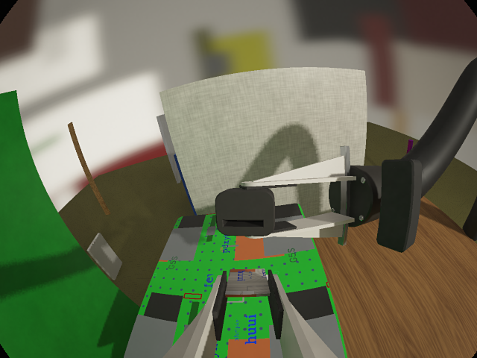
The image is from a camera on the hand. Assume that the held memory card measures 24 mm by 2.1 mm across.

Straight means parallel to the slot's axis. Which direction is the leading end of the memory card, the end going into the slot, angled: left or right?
left
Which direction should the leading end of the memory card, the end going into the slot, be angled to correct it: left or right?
right
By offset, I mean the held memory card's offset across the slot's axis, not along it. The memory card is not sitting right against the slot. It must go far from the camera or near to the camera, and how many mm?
Near to the camera, by 31 mm.
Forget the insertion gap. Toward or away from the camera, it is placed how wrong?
Too far away from the camera
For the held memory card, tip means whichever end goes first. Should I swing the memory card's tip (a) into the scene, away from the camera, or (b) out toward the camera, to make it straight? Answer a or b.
b
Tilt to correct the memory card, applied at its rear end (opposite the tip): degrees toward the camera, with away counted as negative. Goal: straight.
-8°
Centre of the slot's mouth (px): [242, 223]
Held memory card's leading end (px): [247, 270]
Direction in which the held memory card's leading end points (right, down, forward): [0.02, 0.01, 1.00]
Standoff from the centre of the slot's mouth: 2 mm
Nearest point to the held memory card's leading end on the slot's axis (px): [242, 224]
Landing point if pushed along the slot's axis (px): [247, 268]
